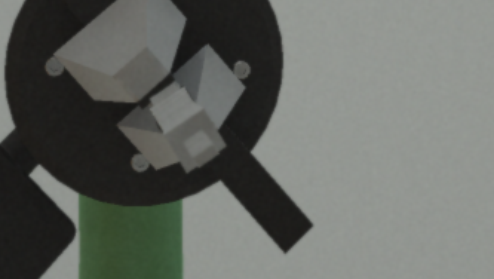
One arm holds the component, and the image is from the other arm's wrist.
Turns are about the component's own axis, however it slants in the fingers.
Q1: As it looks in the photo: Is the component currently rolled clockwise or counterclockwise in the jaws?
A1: Clockwise
